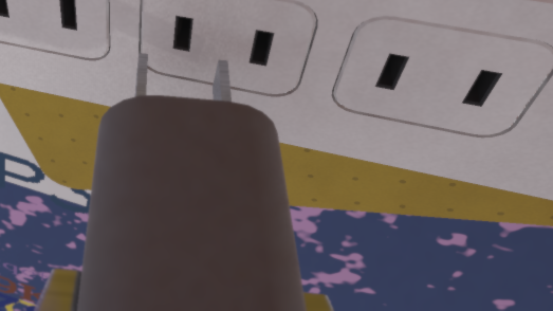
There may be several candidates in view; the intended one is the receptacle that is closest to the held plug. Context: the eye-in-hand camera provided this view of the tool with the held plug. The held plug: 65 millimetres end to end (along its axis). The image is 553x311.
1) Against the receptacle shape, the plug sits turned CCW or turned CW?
CW

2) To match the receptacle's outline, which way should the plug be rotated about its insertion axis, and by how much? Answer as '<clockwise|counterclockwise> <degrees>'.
counterclockwise 3

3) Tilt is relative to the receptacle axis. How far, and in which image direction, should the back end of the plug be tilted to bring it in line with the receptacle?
11° to the left

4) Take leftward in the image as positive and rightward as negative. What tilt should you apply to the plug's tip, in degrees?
-11°

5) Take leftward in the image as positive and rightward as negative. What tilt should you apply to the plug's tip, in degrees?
-11°

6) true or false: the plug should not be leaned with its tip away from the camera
true

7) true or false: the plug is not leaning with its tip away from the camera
false

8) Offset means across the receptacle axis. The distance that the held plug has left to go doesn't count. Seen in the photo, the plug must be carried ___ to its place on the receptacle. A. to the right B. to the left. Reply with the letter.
A

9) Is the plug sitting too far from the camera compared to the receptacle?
Yes
